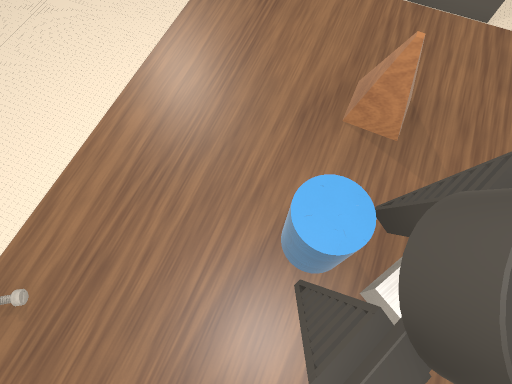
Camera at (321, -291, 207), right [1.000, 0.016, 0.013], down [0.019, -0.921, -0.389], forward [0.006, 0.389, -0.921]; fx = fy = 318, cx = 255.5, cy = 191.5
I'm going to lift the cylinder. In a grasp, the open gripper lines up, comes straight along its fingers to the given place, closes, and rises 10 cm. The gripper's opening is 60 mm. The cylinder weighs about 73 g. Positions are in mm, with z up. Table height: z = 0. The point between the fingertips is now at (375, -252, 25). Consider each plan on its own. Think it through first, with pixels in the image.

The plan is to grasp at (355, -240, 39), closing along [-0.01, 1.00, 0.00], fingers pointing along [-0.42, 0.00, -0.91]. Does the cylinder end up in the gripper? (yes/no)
Open fingertips: (318, 283) and (311, 177)
Their height above the table: 39 mm
Way in: clear.
The fingers overlap it by 24 mm from their tips.
Width at the pads: 42 mm
Once gripped, the pads press on it head-on.
Weight: about 73 g
Center of mass: (321, 228)
The pads can hold that.
Answer: yes

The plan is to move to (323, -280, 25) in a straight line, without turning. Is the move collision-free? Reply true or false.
Path of the gripper's tip: (345, 255) to (255, 304)
Height above the table: 25 mm to 25 mm
After 12 mm, a finger hits the cylinder at (355, 219).
Answer: false

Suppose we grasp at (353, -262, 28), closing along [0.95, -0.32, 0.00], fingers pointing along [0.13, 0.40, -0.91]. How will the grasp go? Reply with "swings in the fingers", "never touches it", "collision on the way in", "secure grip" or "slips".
Open fingertips: (258, 252) and (362, 289)
Their height above the table: 28 mm
Way in: clear.
The fingers overlap it by 9 mm from their tips.
They meet a corner or a slope.
That's too steep for friction to hold.
Answer: slips

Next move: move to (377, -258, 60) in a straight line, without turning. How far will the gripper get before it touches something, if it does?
Path of the gripper's tip: (345, 255) to (372, 251)
Height above the table: 25 mm to 60 mm
Nothing is in the way.
Answer: All the way

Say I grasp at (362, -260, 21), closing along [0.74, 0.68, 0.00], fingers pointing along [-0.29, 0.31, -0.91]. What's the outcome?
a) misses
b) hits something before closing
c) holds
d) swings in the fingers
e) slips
Open fingertips: (286, 306) and (358, 236)
Their height above the table: 21 mm
Way in: a finger hits the cylinder at (362, 226).
Answer: b

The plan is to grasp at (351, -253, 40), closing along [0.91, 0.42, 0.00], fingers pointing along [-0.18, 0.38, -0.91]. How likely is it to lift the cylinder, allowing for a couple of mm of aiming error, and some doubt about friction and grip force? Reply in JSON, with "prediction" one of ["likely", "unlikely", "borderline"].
Open fingertips: (256, 273) and (357, 228)
Their height above the table: 40 mm
Way in: a finger hits the cylinder at (374, 230).
Answer: {"prediction": "unlikely"}
